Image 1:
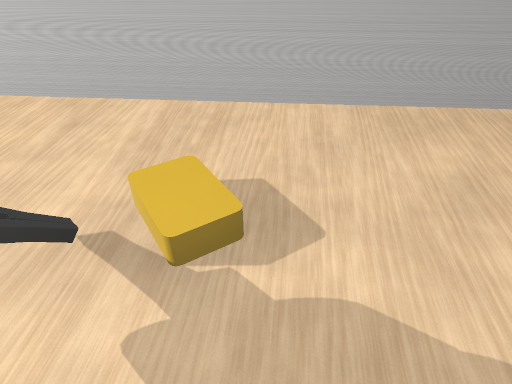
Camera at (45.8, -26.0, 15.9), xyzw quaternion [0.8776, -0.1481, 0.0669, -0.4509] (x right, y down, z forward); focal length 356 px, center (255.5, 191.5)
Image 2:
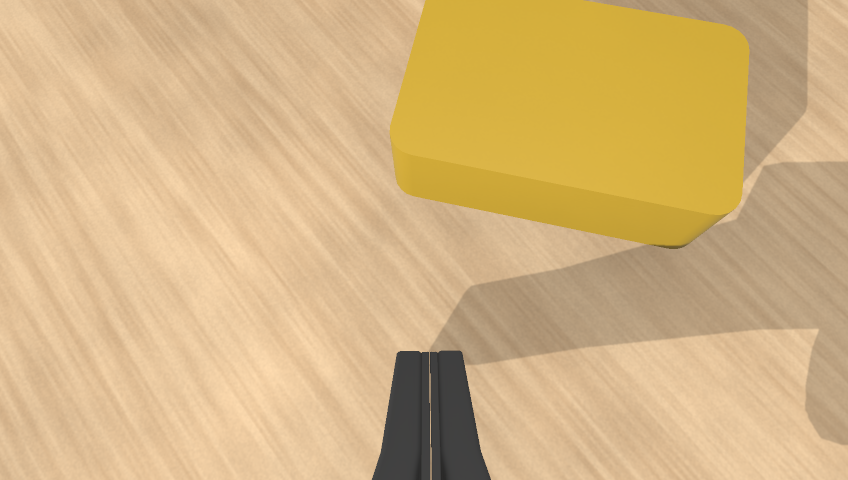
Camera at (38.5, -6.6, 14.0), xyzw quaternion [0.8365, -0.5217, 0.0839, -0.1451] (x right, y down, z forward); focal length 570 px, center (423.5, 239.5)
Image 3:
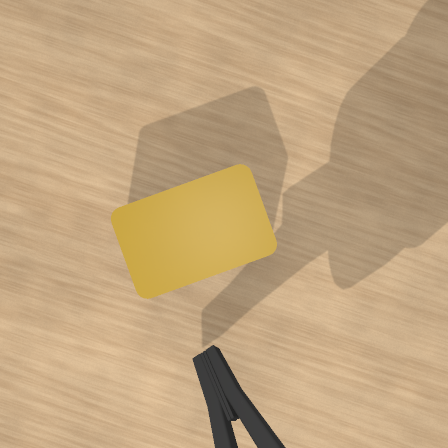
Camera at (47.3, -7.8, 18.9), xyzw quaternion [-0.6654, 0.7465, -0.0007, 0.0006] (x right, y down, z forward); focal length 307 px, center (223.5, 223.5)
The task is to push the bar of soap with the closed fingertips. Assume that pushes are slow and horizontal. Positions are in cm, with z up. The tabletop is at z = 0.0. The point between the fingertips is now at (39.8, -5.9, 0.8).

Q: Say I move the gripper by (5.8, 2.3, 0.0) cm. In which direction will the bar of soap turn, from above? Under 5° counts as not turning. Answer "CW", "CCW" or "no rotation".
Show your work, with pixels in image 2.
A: The push goes from (429, 368) to (448, 130).
In image 2, it goes mostly up.
The center of mass is at (562, 113). Projected to the push's height, it's at (559, 122).
The push's line passes left of the center of mass.
Pushing up, left of the center of mass, turns it clockwise.
Answer: CW
